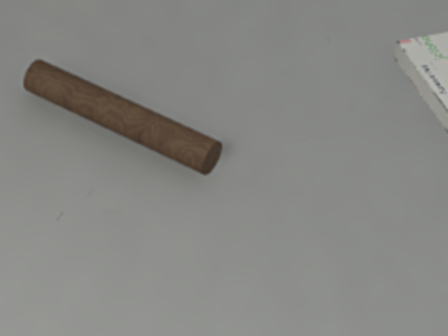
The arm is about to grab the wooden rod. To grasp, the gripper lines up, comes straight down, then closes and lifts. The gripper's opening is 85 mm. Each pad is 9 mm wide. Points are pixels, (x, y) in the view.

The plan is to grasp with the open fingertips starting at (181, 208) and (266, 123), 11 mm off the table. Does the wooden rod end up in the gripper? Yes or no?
No
